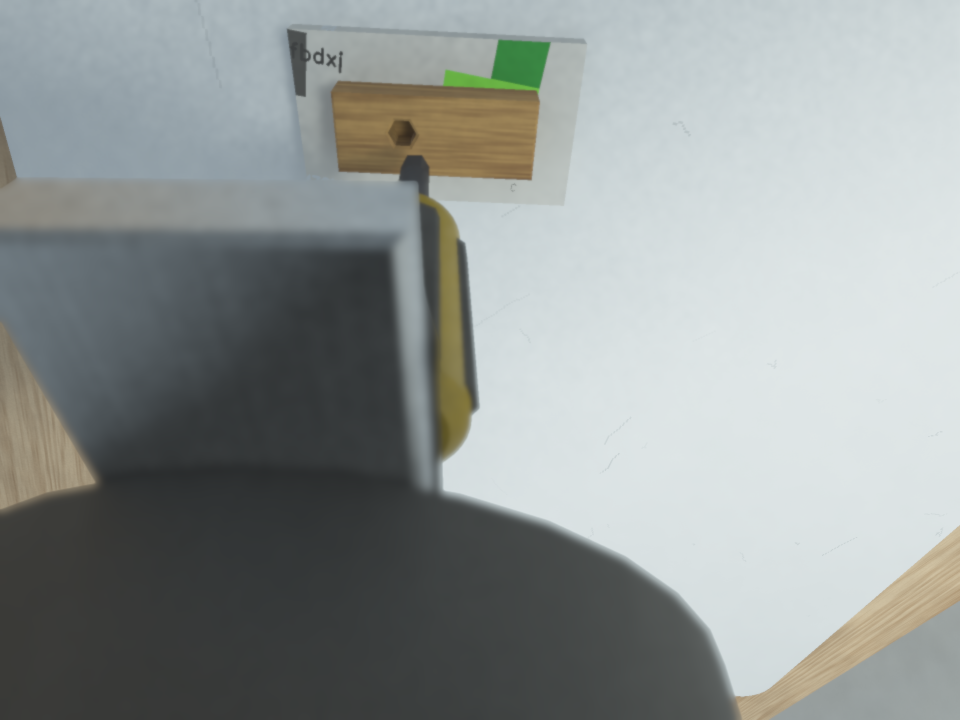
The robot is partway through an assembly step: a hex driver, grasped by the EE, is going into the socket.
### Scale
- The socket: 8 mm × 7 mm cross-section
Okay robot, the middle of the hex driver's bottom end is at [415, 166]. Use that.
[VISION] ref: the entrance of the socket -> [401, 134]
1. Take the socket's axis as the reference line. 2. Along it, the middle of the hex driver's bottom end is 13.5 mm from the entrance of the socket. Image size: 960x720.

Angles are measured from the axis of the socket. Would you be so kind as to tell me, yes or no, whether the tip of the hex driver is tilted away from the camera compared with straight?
Yes

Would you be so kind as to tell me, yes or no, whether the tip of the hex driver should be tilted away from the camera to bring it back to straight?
No

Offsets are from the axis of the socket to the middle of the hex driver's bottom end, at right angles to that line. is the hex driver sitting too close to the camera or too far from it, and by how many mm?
too far from the camera, 2 mm

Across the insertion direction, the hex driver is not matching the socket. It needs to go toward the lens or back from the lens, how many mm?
Toward the lens, 2 mm.

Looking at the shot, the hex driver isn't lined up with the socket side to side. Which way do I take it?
Left

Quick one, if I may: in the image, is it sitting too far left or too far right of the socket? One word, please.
right
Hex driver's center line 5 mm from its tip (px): [414, 173]
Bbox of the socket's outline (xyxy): [388, 121, 415, 147]
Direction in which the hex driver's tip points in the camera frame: [-0.05, -0.60, 0.80]
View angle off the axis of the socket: 20°
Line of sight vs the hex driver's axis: 19°
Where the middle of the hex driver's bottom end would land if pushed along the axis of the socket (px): [419, 148]
